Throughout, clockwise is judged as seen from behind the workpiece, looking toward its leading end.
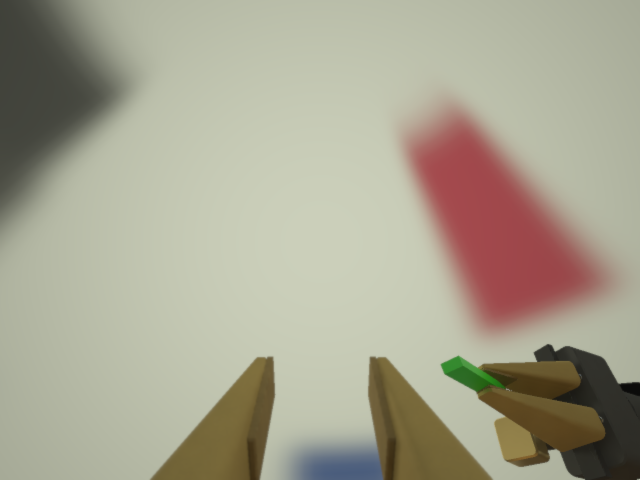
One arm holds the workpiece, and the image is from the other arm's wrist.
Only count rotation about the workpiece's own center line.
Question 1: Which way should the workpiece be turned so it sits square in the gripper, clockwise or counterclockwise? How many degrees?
Counterclockwise, 8 deg
